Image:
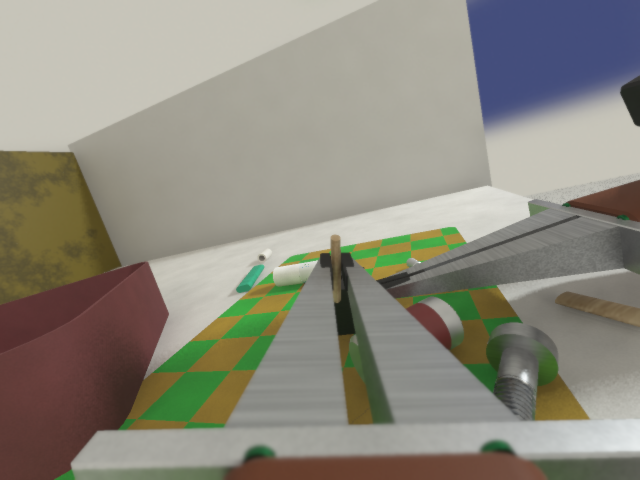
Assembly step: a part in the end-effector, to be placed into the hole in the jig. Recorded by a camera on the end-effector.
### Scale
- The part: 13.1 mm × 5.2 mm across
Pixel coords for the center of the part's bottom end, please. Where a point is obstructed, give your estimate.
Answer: [336, 297]
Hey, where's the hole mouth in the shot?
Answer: [337, 279]
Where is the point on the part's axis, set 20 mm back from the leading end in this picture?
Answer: [335, 263]
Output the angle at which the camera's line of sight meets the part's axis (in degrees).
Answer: 63.5
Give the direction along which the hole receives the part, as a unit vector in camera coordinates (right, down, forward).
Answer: [0.26, 0.95, 0.20]
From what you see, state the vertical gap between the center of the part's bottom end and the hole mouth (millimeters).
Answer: 3
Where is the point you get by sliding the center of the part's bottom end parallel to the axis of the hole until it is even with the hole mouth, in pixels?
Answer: [337, 302]
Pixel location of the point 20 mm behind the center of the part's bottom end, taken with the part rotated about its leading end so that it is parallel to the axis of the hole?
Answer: [327, 263]
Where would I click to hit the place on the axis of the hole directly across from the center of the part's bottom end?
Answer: [335, 275]
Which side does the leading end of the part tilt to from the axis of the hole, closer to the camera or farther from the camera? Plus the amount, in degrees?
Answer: 3.8° farther
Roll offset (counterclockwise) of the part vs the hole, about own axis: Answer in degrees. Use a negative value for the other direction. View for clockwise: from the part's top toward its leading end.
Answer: 13.3
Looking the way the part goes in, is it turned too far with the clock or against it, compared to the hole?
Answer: Against it
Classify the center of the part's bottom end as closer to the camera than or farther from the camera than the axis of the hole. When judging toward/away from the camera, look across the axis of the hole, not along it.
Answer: Closer
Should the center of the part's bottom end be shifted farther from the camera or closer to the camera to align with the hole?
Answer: Farther
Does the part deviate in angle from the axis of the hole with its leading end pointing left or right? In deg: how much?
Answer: 13.3° left
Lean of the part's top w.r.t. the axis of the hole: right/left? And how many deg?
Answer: 13.3° right
